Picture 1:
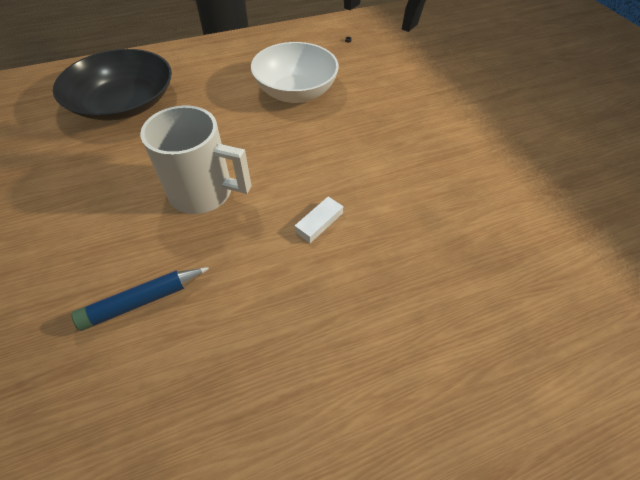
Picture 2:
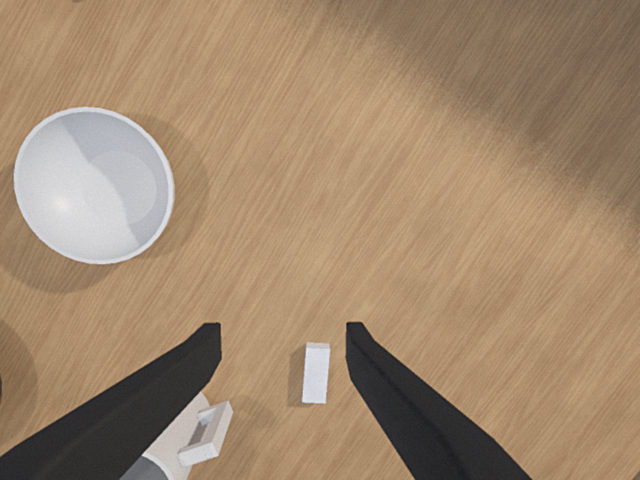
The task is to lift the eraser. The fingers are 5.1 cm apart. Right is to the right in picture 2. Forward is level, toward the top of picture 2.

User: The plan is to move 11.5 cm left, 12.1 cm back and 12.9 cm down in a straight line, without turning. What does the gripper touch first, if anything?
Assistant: The mug
